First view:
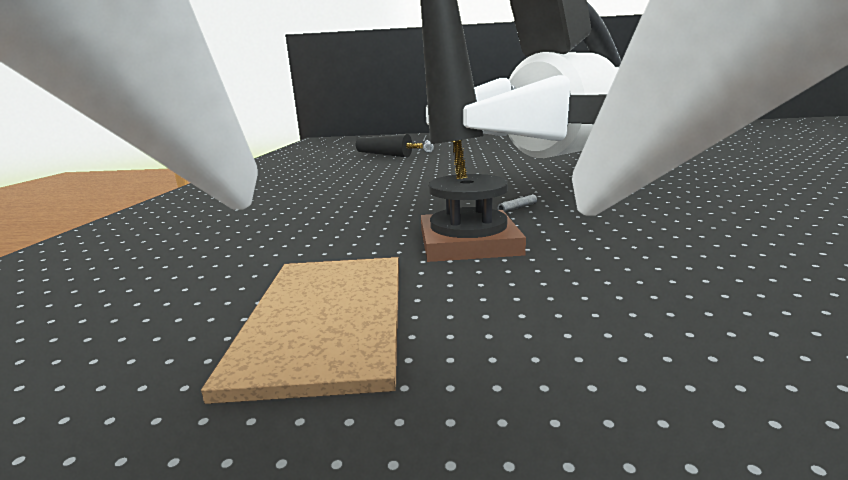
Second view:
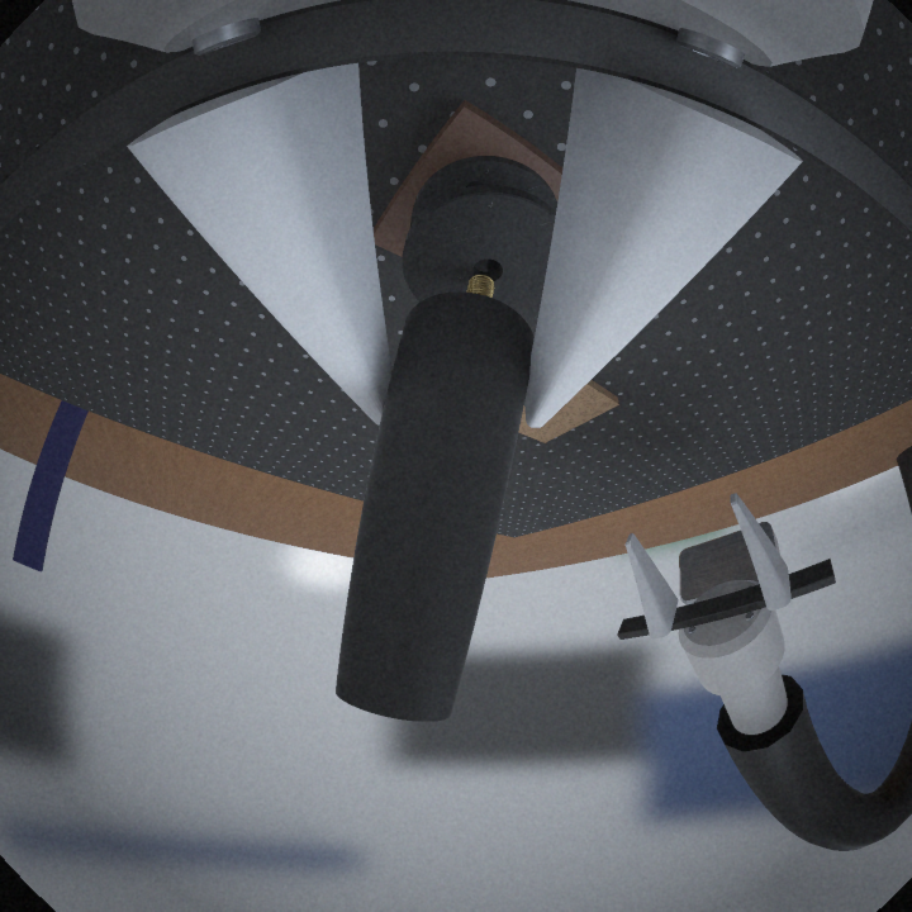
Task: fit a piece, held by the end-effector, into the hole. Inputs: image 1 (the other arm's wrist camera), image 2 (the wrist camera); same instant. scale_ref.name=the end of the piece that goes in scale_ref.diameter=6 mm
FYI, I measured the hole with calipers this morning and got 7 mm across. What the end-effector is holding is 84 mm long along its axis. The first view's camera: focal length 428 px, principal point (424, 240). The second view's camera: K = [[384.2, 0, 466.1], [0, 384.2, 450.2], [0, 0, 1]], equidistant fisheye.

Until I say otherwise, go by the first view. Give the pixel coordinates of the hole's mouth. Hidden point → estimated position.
(466, 181)
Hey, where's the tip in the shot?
(461, 178)
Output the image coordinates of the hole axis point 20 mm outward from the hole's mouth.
(466, 141)
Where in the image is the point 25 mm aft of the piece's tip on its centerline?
(455, 127)
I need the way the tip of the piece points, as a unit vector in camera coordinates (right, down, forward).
[0.15, 0.96, 0.22]
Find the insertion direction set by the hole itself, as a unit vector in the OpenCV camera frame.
[0.05, 0.94, 0.34]
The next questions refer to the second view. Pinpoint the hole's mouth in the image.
(487, 270)
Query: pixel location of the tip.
(482, 283)
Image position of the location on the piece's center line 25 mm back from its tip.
(463, 365)
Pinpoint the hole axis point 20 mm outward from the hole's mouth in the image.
(490, 331)
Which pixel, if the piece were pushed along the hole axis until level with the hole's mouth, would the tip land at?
(481, 278)
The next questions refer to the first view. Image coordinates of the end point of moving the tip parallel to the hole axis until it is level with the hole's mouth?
(461, 182)
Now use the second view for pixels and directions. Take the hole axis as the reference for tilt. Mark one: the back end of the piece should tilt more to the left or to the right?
right
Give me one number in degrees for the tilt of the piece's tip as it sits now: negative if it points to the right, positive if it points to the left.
-9°
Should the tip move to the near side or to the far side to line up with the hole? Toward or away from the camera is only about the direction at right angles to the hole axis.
Near side
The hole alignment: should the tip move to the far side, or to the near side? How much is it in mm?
2.1 mm to the near side
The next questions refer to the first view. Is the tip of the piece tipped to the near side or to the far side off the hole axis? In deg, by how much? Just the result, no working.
7 degrees to the near side
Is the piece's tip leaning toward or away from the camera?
It's leaning toward the camera.
